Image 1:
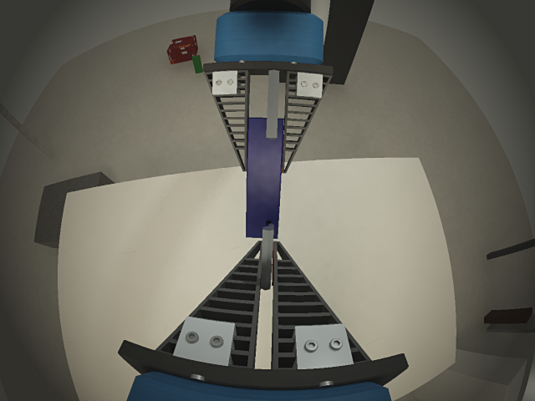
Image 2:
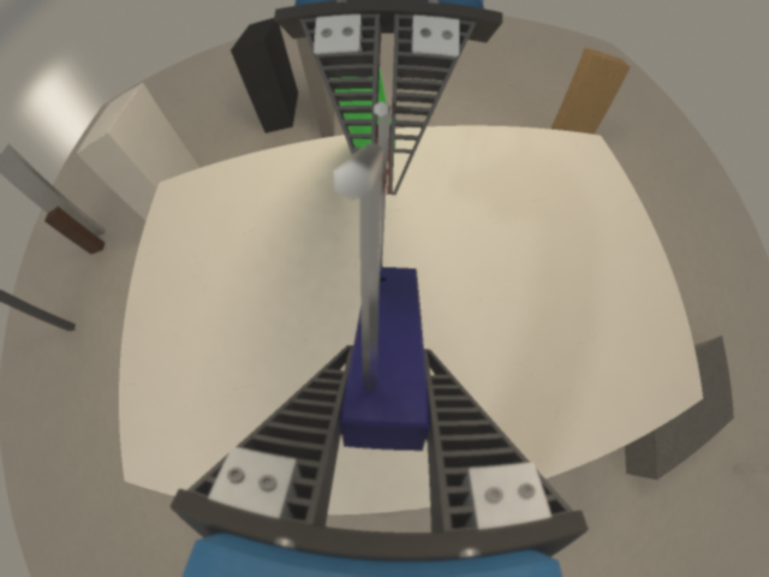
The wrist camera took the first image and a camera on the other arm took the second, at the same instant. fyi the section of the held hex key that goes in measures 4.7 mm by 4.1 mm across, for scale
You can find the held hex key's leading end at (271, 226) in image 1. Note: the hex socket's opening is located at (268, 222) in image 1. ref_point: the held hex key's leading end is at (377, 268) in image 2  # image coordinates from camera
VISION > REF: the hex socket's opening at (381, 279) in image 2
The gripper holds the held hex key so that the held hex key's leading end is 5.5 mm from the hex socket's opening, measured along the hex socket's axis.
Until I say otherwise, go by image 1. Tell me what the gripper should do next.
Tilt the held hex key's tail end 2 degrees farther from the camera, pivoting on its tip. Move the held hex key 2 mm left. Then slide it straight in.

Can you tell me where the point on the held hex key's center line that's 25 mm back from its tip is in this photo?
(269, 239)

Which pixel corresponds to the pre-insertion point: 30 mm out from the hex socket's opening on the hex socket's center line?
(267, 240)

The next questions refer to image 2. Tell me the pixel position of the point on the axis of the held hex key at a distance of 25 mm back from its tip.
(380, 218)

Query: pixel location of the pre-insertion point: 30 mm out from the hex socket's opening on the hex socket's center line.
(383, 218)

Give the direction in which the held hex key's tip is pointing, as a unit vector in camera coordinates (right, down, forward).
[-0.05, 0.82, 0.57]

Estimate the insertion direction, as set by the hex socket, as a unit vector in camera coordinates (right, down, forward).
[-0.03, 0.84, 0.54]

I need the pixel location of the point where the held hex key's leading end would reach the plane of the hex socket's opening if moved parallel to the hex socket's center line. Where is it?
(377, 278)

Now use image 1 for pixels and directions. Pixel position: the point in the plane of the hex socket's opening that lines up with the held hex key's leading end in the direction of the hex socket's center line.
(271, 223)

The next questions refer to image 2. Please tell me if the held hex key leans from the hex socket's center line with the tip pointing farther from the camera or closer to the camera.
farther

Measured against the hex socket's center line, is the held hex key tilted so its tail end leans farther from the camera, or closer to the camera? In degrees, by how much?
2 degrees closer
